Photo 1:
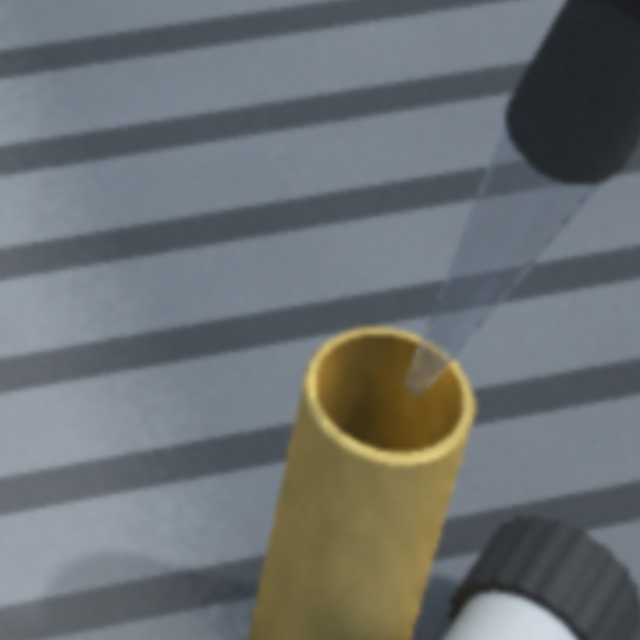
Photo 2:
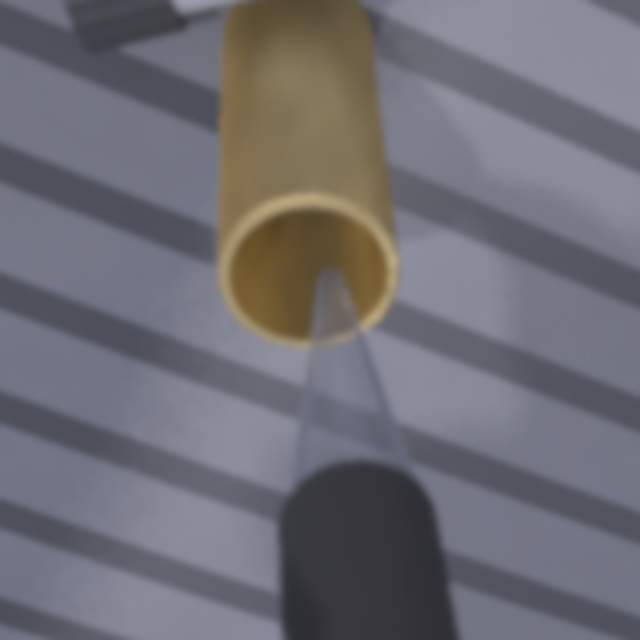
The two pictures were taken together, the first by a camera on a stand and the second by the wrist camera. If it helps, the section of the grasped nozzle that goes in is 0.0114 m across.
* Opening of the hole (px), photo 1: [389, 392]
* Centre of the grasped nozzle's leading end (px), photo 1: [414, 386]
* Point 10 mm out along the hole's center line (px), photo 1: [403, 336]
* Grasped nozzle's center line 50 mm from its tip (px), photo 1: [566, 133]
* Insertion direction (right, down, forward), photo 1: [-0.05, 0.74, 0.67]
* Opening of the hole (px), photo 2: [308, 275]
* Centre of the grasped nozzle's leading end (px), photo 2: [330, 278]
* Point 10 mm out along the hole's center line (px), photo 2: [311, 330]
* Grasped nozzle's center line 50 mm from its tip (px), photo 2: [357, 527]
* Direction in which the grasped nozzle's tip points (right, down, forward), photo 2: [-0.10, -0.42, 0.90]
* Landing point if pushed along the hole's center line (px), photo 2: [328, 242]
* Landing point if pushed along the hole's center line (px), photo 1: [404, 424]

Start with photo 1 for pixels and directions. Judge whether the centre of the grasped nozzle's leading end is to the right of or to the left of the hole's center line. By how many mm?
Right, 2.6 mm

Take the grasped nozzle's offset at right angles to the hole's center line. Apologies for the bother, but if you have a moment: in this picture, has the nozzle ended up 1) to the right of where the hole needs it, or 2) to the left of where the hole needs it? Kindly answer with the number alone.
1

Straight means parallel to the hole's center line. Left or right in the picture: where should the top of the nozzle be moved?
Left

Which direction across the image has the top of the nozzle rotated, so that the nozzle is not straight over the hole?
Right

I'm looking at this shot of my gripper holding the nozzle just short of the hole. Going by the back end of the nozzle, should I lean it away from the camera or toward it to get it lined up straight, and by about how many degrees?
Away from the camera, 6°

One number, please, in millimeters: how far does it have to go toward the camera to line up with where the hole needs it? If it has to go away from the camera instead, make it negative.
-3.9 mm

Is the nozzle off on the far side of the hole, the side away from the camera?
No
